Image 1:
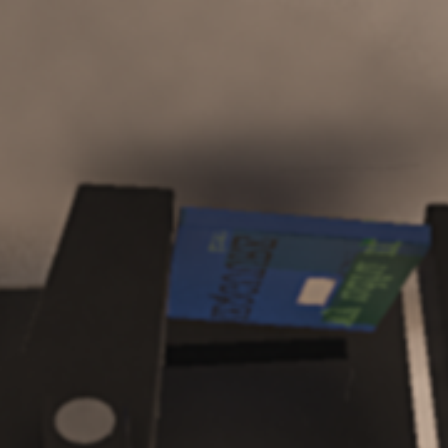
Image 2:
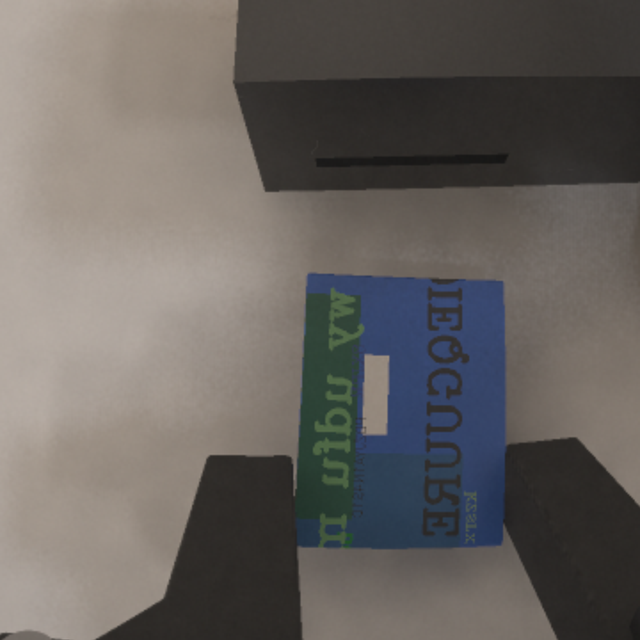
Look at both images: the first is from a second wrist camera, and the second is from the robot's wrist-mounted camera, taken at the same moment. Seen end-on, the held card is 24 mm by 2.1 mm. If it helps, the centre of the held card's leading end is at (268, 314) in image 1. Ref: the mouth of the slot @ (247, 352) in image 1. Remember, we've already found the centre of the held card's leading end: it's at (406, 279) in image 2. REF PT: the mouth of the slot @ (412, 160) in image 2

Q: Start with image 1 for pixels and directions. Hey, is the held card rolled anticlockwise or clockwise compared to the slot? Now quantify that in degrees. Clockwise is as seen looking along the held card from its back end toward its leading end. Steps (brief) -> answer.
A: Across its leading end, its midline runs from (162, 307) to (372, 322)
Matched to the slot, that would run from (162, 318) to (372, 311)
So it's rolled about 6° clockwise
=> clockwise, 6°

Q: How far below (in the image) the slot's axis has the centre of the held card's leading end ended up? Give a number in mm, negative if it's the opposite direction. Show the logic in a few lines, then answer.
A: Leading end at (268, 314), slot at (247, 352)
Gap along the axis ≈ 15.3 mm
Pushed straight in, it lands at (258, 343)
Its miss has a component of 8.8 px toward the top of the picture
Scale that way ≈ 8.2 px/mm
Offset = 8.8 / 8.2 = 1.1 mm
=> -1.1

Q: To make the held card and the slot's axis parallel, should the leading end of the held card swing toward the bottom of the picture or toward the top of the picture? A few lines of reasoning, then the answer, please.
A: Leading end at (268, 314)
30 mm back along its center line: (303, 232)
If it were straight, that would be at (291, 242)
The difference has a component of 10.4 px toward the top of the picture
At about 10.19 px/mm, that's 10.4 / 10.19 = 1.0 mm
Its back end leans asin(1.0 / 30) = 2° that way, so its leading end points toward the bottom of the picture
=> up

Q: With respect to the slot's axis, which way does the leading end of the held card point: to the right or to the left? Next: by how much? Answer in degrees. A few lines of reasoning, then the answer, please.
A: Leading end at (268, 314)
30 mm back along its center line: (303, 232)
If it were straight, that would be at (291, 242)
The difference has a component of 12.1 px to the right
At about 10.42 px/mm, that's 12.1 / 10.42 = 1.2 mm
Its back end leans asin(1.2 / 30) = 2° that way, so its leading end points to the left
=> left, 2°

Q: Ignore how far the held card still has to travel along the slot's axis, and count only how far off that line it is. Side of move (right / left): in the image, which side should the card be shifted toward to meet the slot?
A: Left

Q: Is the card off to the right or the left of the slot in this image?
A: The right

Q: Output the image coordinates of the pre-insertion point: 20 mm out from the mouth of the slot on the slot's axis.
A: (258, 314)

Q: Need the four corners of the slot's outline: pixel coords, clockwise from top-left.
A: (146, 345), (346, 336), (348, 359), (146, 368)

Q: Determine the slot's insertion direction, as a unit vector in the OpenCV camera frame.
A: [-0.06, 0.43, 0.90]

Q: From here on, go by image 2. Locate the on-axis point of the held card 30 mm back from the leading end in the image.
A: (399, 531)

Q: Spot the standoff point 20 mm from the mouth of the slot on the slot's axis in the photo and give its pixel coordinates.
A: (420, 315)

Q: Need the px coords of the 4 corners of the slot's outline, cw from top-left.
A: (315, 158), (509, 153), (504, 163), (316, 167)

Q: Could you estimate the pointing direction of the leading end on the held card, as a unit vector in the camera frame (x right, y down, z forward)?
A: [0.06, -0.92, 0.39]

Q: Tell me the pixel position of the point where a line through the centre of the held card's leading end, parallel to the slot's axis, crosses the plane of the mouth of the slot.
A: (400, 164)
